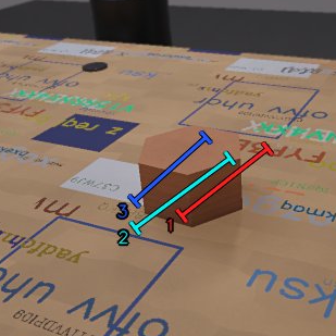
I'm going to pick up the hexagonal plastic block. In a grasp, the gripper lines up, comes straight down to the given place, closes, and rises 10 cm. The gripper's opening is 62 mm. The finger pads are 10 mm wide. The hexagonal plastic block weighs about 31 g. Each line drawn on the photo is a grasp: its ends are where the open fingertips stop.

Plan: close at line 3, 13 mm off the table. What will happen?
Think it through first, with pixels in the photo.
Open fingertips: (134, 201) and (205, 137)
Way in: clear.
The fingers overlap it by 11 mm from their tips.
Width at the pads: 41 mm
Once gripped, the pads press on it head-on.
Weight: about 31 g
Center of mass: (192, 172), 10 mm horizontally from the middle of where it's gripped
The pads can hold that.
Answer: It's held firmly, and lifts cleanly.
